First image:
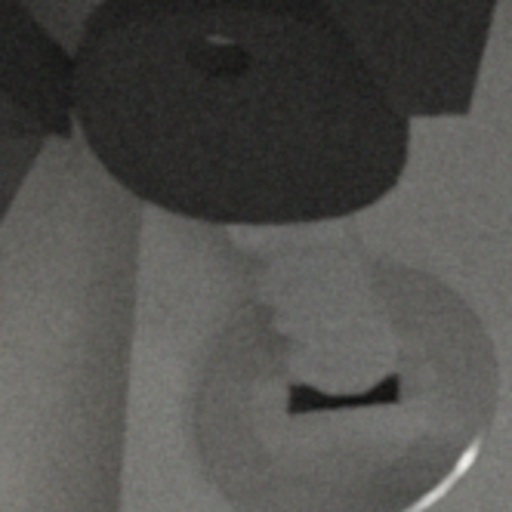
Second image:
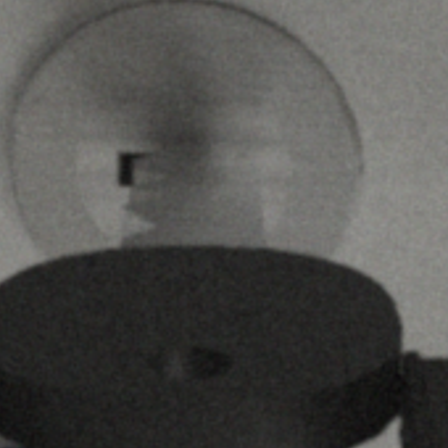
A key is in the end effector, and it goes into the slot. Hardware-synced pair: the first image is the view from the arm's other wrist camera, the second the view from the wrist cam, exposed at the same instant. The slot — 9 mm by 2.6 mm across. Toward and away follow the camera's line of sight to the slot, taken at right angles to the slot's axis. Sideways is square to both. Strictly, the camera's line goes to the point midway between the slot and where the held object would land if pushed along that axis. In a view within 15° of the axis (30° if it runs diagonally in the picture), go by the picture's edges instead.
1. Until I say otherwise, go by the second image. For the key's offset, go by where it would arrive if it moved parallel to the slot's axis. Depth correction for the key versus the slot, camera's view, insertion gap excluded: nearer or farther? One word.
farther
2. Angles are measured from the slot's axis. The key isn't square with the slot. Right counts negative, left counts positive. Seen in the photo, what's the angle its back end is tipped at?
-3°
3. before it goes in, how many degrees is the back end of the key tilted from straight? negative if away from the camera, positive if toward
+11°
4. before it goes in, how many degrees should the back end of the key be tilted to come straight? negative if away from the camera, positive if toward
-11°
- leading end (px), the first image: (348,382)
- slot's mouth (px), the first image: (343,394)
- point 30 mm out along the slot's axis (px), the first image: (200,213)
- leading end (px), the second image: (189,164)
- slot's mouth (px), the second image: (183,171)
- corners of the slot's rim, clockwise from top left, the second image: (117,151), (249,155), (249,191), (117,186)
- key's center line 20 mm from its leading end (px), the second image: (189,263)
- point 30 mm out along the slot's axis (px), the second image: (128,431)
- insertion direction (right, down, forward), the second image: [0.09, -0.27, 0.96]
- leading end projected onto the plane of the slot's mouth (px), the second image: (190,161)
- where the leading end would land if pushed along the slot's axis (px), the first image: (350,384)
